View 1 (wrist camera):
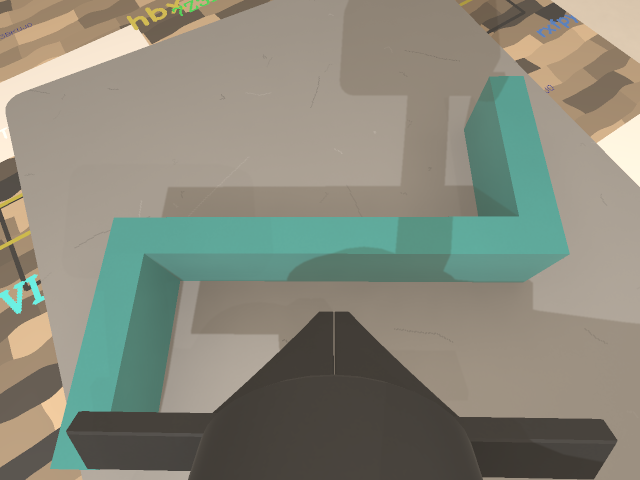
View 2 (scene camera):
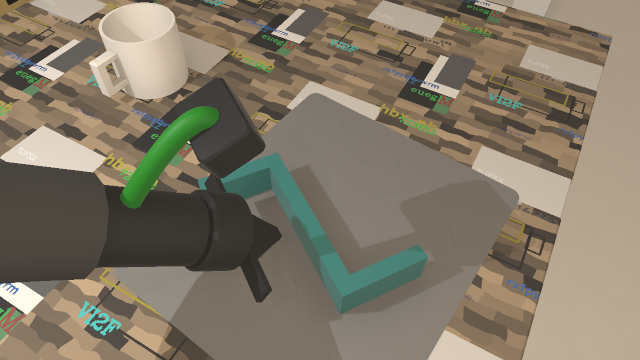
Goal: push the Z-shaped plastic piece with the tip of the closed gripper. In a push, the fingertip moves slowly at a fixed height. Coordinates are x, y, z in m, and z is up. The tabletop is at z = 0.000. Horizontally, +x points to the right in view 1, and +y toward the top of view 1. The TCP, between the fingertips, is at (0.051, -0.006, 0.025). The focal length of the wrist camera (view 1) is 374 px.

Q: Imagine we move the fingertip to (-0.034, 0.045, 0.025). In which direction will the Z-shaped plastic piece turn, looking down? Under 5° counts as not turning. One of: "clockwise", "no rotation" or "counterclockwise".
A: clockwise

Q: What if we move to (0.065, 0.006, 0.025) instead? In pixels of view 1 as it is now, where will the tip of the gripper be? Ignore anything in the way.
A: (373, 280)

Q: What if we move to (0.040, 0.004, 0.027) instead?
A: (302, 287)
